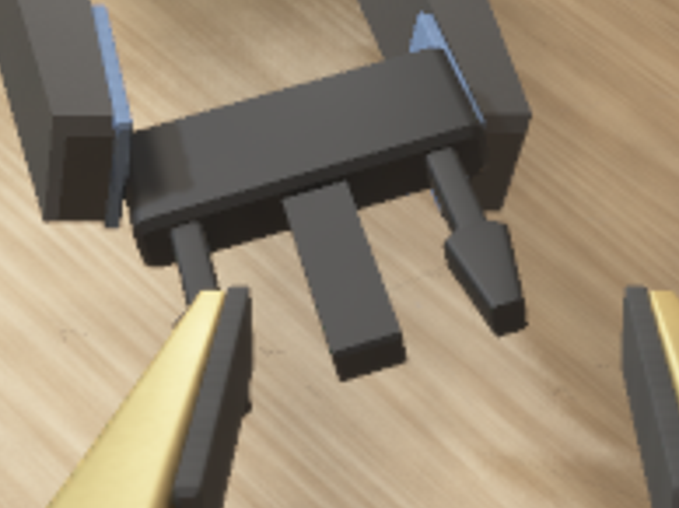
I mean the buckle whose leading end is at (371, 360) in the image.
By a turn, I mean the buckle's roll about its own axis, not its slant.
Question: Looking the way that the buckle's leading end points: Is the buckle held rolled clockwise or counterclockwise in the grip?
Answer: clockwise
